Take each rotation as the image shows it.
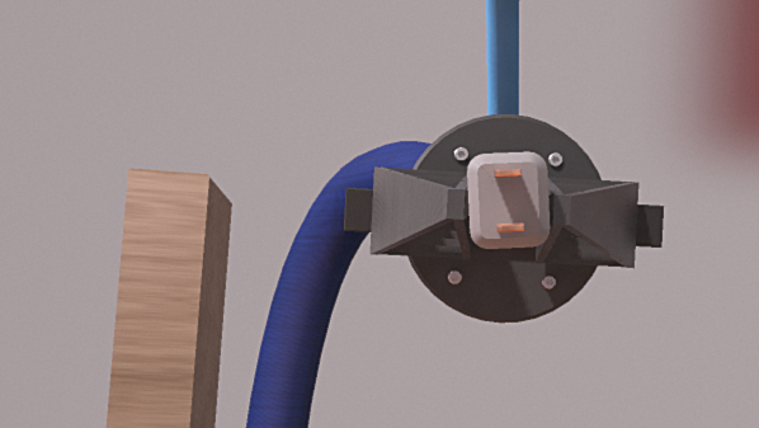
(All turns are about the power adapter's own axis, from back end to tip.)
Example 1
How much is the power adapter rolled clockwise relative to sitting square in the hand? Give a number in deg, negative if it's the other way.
-6
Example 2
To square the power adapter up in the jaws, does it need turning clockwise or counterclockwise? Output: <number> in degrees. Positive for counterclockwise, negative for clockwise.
-6
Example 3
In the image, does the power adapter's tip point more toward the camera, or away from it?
Toward
